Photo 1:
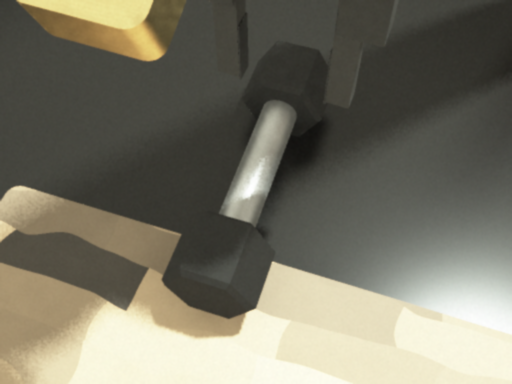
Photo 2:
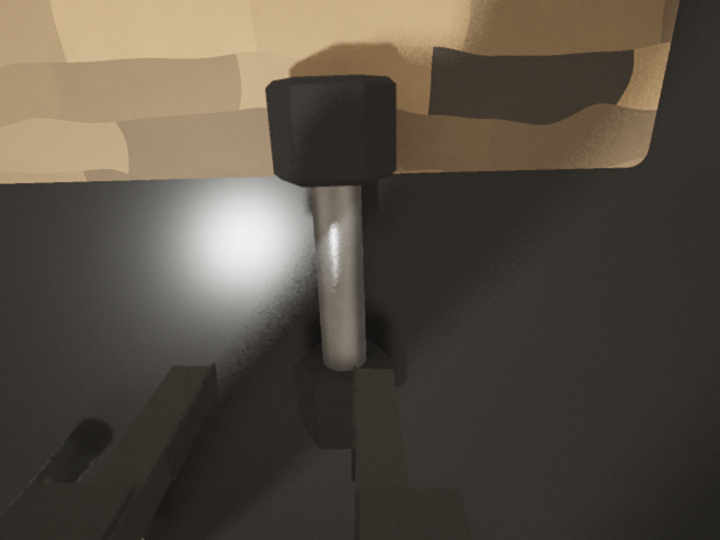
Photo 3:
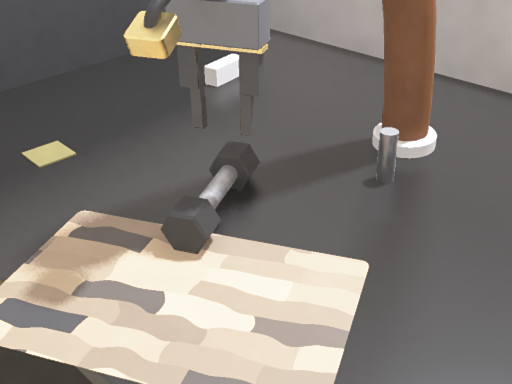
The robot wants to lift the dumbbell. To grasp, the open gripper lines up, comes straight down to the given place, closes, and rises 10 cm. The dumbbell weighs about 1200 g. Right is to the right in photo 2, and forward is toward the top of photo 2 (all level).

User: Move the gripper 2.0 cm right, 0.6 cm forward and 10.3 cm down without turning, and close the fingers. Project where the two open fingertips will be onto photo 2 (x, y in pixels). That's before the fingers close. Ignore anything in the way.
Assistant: [308, 258] and [391, 260]

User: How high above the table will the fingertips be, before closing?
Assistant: 0.6 cm

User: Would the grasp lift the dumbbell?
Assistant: Yes

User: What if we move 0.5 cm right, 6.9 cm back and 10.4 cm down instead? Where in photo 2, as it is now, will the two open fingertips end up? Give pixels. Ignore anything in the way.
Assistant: [289, 370] and [363, 371]

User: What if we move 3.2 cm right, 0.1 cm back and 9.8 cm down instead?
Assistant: [331, 272] and [414, 274]

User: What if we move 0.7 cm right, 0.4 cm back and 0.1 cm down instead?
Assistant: [239, 384] and [373, 386]

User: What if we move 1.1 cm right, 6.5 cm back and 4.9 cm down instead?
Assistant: [285, 429] and [377, 430]

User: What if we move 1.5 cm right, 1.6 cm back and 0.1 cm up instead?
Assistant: [264, 417] and [395, 419]

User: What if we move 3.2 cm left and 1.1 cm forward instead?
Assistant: [114, 348] and [255, 350]

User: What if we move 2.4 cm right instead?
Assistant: [288, 377] and [424, 379]

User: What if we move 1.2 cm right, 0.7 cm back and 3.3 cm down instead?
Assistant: [271, 344] and [382, 346]
